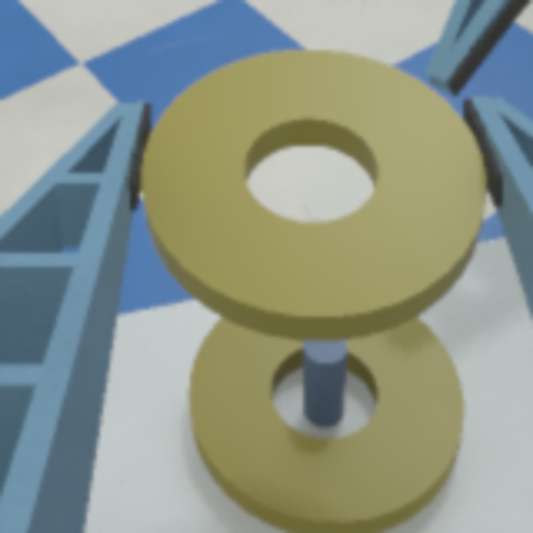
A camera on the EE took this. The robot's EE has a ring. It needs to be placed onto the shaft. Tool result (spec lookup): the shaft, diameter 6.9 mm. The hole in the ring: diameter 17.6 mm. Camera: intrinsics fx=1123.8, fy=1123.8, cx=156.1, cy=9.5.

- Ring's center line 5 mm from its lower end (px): (310, 171)

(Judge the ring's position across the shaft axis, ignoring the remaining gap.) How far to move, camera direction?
4 mm away from the camera.

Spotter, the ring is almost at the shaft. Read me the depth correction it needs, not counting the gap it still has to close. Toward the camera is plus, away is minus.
-4 mm
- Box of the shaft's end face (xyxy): [303, 327, 347, 363]
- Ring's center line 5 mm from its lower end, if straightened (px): (310, 169)
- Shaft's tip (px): (325, 345)
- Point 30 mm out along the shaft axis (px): (328, 217)
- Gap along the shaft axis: 39 mm
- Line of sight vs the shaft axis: 36°
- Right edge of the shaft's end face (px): (347, 346)
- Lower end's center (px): (310, 195)

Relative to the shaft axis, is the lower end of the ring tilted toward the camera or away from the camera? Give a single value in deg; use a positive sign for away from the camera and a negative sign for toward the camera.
4
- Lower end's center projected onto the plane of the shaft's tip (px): (308, 365)
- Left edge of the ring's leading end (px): (146, 187)
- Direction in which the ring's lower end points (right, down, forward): [0.08, 0.74, 0.67]
